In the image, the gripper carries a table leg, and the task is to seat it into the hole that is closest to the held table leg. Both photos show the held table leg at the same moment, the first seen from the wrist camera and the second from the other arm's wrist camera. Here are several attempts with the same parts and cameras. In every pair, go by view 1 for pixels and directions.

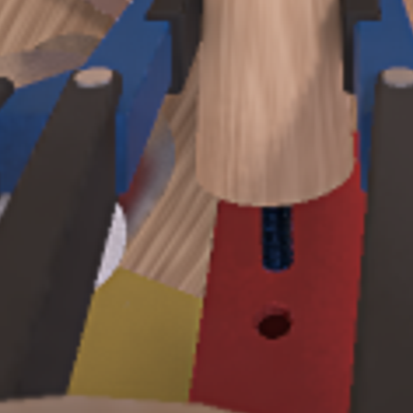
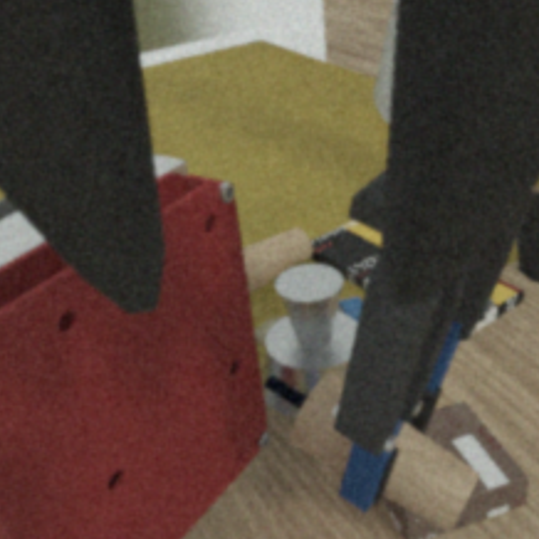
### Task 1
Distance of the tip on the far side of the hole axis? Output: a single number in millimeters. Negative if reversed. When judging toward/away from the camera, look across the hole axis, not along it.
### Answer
-1.9

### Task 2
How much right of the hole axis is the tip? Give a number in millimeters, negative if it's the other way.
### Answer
0.9
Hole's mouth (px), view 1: (274, 320)

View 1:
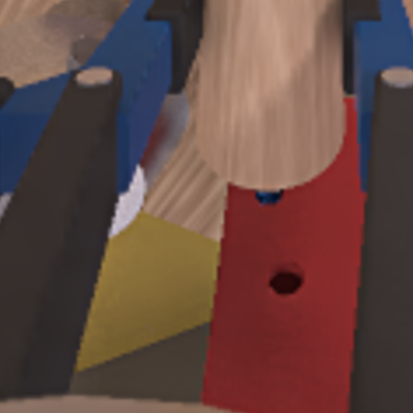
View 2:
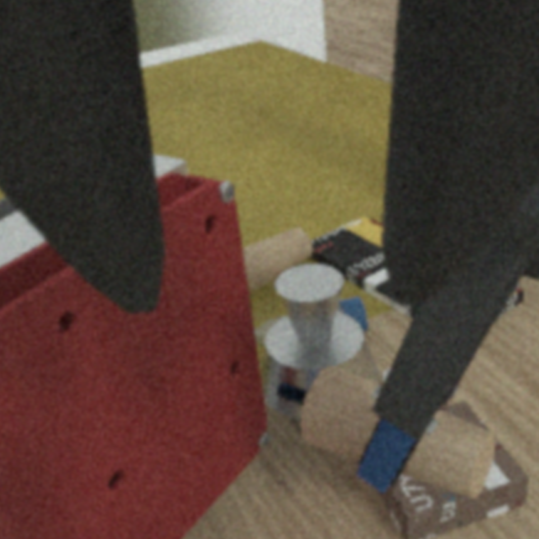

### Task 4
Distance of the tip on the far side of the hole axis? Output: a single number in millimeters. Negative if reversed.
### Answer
5.9

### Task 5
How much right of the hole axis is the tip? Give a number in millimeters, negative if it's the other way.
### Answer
-4.0
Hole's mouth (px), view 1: (285, 277)

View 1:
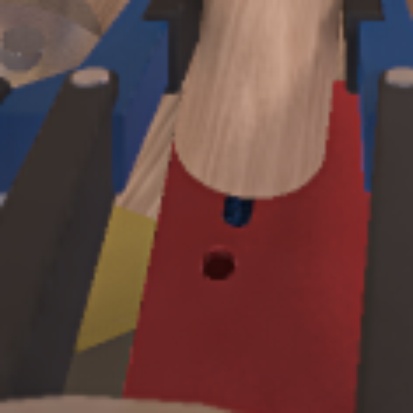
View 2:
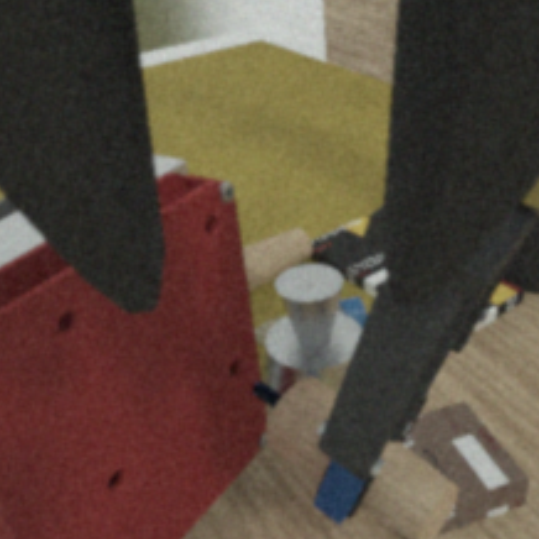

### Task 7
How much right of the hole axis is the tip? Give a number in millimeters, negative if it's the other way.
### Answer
4.1
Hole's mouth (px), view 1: (218, 262)
